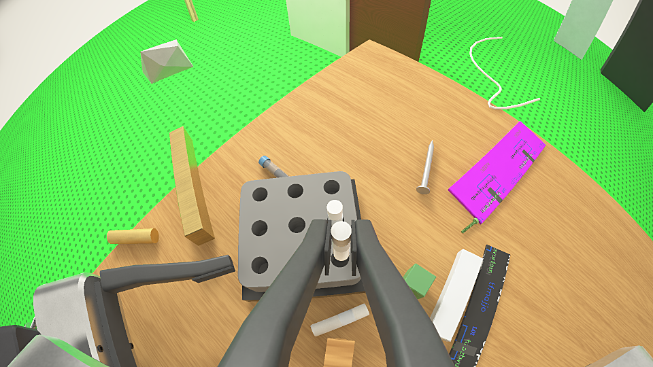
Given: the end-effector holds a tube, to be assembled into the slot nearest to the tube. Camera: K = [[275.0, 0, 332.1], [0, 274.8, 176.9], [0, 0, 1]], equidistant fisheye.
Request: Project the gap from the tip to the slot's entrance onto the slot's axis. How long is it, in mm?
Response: Hard to tell from nearly end-on: about 0 to 15 mm. A look from the side would help.
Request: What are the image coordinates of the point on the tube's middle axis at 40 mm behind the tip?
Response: (341, 233)
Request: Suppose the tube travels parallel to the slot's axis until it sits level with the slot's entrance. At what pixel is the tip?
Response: (341, 258)
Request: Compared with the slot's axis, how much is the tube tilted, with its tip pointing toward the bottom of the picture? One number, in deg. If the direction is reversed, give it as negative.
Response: 0
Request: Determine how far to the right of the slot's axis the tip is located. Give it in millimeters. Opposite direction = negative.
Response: +1
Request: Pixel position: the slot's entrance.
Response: (339, 258)
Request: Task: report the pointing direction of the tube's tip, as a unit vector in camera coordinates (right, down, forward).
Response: [0.03, 0.51, 0.86]
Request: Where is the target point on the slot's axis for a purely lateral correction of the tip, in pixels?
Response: (339, 253)
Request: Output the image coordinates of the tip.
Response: (341, 253)
